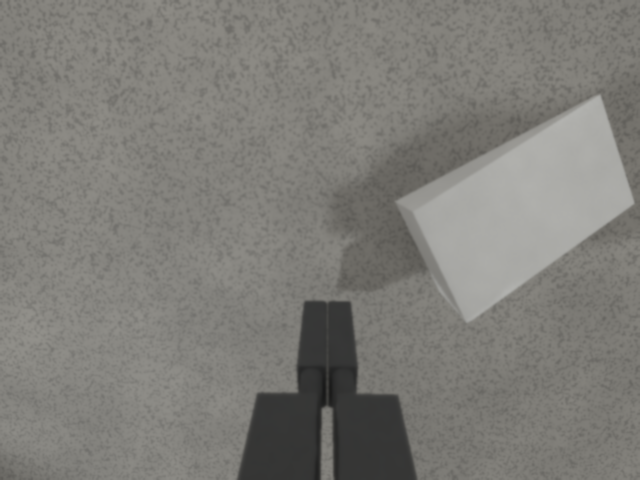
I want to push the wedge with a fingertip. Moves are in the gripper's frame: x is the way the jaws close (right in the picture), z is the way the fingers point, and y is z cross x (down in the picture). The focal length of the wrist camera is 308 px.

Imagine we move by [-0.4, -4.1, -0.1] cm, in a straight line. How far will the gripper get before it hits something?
All the way

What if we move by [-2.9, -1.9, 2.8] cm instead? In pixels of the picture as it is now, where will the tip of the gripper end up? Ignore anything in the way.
[267, 250]
